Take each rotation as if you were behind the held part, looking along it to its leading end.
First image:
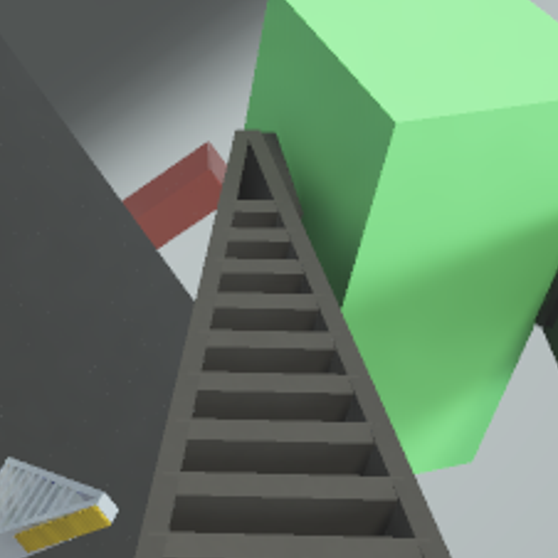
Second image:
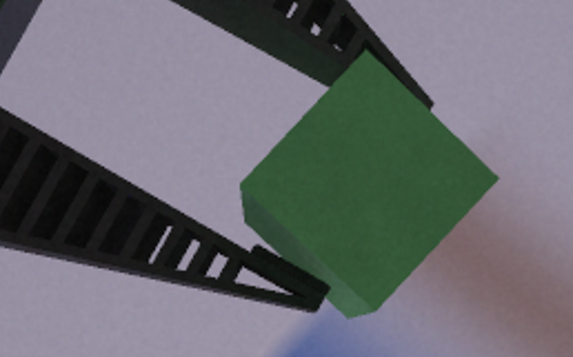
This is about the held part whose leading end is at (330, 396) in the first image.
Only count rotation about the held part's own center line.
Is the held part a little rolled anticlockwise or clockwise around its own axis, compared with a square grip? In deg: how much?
anticlockwise, 14°
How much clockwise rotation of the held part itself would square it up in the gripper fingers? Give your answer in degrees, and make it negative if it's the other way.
14
